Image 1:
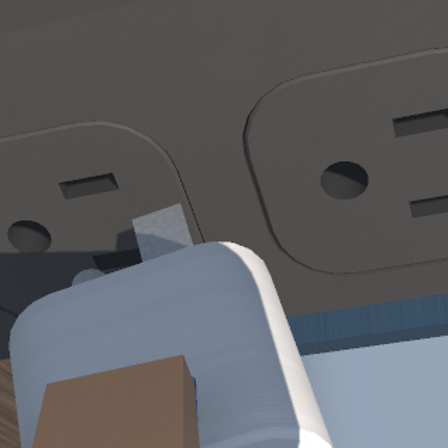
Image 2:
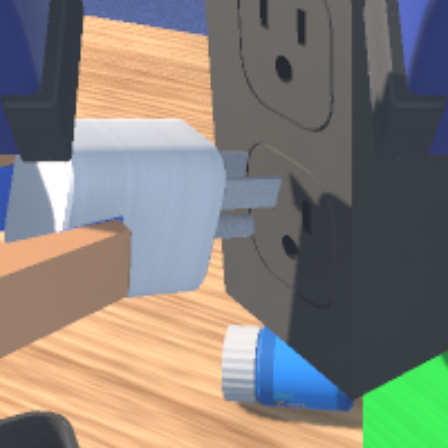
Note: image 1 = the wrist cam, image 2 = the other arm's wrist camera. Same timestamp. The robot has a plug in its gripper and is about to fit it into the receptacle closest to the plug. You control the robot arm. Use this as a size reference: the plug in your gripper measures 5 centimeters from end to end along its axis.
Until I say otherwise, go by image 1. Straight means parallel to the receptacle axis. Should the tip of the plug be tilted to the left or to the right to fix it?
The tip should be tilted to the right.
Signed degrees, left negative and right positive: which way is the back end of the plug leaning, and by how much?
+13.3°
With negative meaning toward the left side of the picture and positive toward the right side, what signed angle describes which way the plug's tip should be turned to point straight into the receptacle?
+13.3°
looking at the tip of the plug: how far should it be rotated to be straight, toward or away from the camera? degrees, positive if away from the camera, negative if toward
-10.5°
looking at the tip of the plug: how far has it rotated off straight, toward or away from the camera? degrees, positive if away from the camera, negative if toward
+10.5°
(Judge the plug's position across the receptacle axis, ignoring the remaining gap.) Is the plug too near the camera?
Yes
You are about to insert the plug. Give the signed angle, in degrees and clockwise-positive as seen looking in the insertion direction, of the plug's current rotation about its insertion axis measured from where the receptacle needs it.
+1.7°
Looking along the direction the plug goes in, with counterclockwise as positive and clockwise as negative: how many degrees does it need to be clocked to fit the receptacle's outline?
1.7°
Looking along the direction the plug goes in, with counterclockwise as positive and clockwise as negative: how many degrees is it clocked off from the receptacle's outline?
-1.7°
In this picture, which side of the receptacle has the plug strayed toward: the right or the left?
It has strayed toward the right.
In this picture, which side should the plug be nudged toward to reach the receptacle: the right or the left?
It should be nudged toward the left.
